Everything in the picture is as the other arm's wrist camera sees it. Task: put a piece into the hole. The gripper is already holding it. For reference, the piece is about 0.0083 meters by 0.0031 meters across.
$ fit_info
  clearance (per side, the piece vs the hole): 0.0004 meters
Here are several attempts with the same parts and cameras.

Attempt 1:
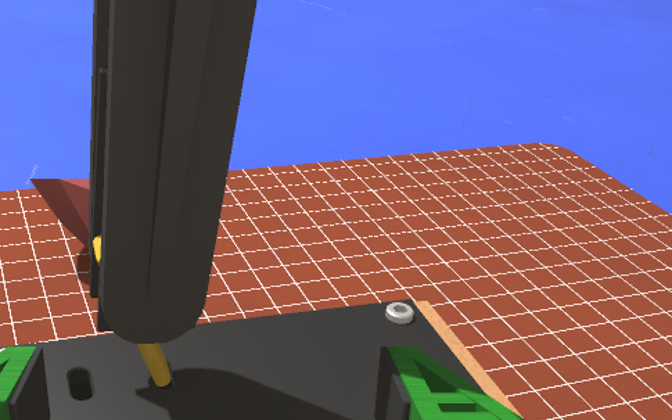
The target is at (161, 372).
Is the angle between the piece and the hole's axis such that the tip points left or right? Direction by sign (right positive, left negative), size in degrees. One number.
+18.6
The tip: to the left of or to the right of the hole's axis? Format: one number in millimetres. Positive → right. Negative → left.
-0.1
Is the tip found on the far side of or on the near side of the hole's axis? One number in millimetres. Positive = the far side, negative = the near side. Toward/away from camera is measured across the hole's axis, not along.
-1.6

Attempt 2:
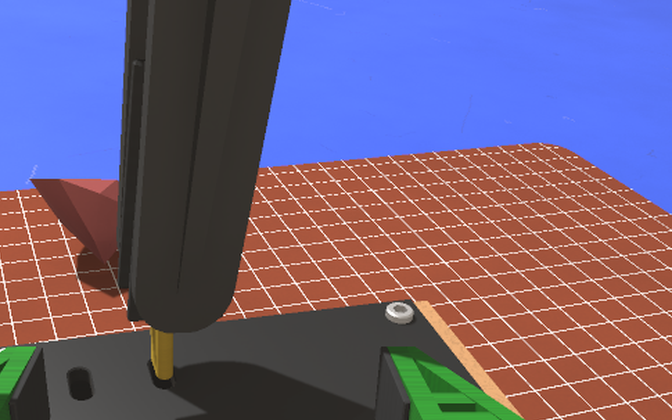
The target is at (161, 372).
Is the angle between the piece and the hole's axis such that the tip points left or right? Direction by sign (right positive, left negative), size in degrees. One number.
0.0
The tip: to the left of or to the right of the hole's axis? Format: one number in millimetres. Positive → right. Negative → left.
0.0
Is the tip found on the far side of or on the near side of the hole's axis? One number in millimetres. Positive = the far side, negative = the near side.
0.0

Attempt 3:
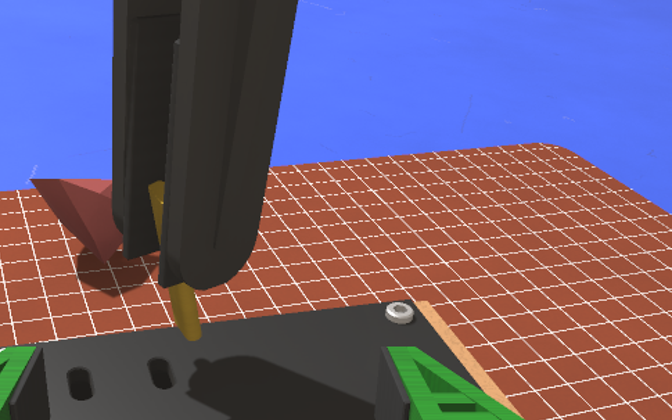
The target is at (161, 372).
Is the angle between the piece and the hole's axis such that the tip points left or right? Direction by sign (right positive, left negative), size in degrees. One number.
+9.2
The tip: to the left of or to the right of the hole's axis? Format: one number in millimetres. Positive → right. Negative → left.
+4.9
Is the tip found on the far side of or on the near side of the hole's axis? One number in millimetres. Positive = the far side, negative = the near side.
+3.8

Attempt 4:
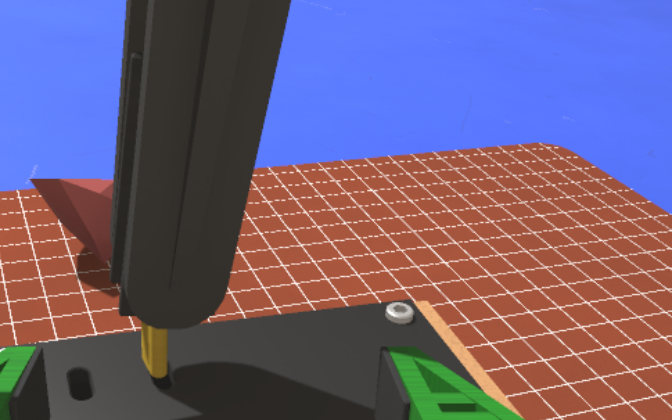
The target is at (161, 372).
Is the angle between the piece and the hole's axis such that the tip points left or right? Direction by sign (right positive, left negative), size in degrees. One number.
-0.2
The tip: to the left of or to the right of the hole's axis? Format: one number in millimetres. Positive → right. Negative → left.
-1.4
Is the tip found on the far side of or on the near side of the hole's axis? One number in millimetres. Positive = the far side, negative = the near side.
-0.8

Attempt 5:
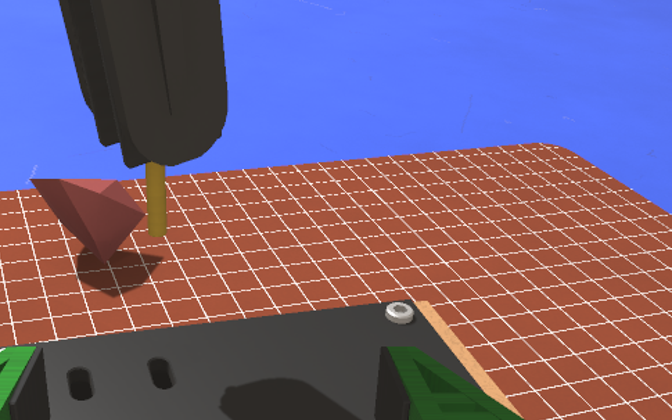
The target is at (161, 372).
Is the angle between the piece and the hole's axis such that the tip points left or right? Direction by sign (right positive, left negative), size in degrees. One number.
+1.7
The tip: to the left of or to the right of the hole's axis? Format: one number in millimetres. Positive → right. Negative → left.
-0.7
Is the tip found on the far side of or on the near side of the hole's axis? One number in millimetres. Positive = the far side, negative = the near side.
+3.9

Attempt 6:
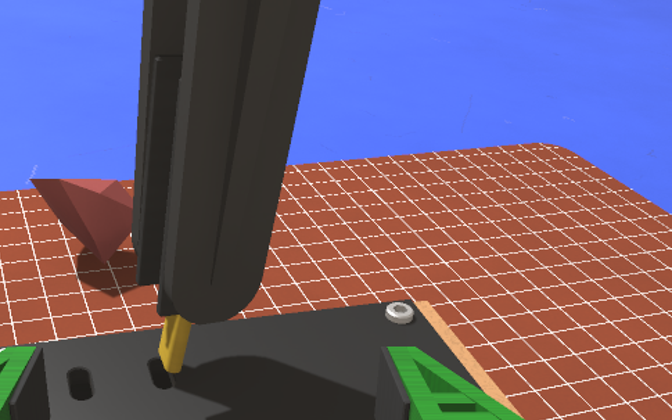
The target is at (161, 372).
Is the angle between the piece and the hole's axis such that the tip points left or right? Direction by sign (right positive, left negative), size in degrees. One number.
-10.0
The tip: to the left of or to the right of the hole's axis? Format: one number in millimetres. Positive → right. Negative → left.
+1.4
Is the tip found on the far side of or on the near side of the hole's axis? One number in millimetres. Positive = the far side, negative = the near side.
+0.3

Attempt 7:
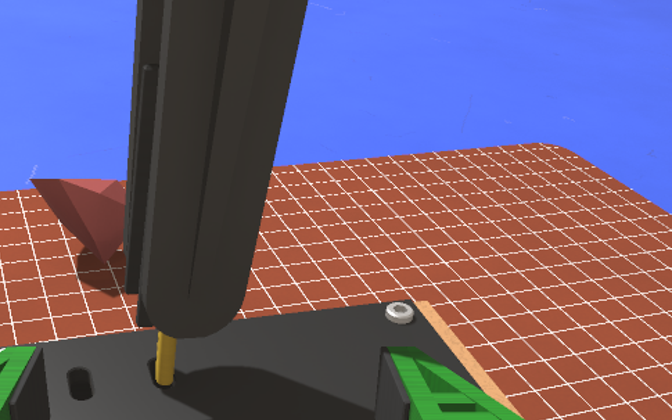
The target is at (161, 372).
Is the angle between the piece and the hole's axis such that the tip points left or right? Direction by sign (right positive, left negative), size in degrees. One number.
-3.6
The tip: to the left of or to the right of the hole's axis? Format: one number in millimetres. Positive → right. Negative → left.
+0.5
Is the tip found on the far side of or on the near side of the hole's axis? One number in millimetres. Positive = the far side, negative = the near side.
-1.7

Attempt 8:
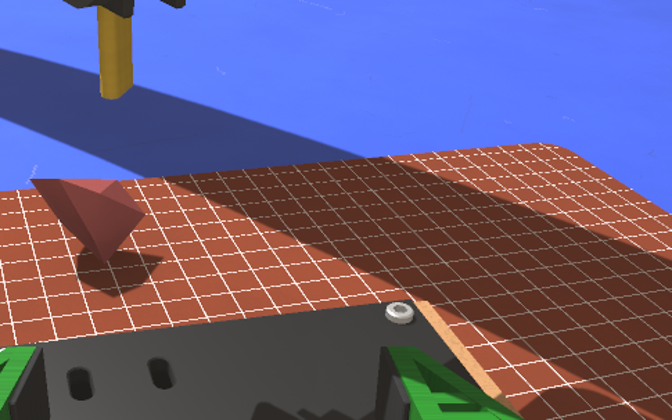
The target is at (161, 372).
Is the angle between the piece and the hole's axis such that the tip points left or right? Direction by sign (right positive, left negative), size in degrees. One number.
0.0
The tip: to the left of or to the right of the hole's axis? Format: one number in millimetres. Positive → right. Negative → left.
-6.7
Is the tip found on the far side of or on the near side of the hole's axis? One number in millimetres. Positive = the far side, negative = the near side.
+9.2
